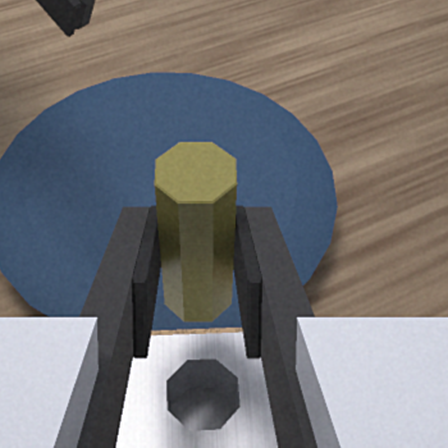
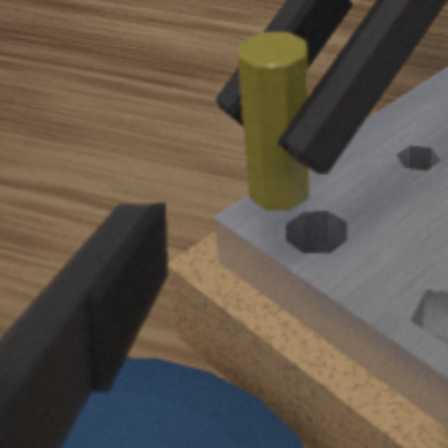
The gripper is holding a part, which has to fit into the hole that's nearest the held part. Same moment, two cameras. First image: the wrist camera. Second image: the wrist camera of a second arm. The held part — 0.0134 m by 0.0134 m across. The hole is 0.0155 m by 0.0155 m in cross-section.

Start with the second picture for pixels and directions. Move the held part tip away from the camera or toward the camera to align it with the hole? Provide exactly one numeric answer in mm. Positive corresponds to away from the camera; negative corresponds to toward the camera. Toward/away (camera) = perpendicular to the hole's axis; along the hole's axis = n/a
8.7
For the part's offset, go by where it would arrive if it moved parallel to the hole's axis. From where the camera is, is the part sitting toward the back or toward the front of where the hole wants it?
front
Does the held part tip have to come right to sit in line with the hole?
yes
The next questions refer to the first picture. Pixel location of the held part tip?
[198, 292]
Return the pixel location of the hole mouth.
[202, 393]
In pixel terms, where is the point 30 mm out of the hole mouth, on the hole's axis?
[203, 323]
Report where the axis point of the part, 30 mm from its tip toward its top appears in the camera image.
[196, 199]
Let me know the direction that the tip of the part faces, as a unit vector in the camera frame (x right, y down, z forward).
[0.01, 0.70, 0.72]
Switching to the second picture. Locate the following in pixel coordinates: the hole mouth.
[316, 231]
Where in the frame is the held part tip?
[279, 191]
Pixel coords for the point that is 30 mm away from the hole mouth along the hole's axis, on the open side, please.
[314, 133]
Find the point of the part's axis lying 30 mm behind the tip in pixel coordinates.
[274, 79]
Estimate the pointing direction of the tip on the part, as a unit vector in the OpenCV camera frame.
[0.01, 0.81, 0.58]
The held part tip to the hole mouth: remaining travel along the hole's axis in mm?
20.6 mm
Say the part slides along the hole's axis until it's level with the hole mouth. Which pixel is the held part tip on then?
[283, 257]
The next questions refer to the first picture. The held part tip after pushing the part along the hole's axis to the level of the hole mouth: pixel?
[198, 341]
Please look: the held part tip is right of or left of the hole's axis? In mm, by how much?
left, 1.0 mm
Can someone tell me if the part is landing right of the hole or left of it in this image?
It's landing left of it.
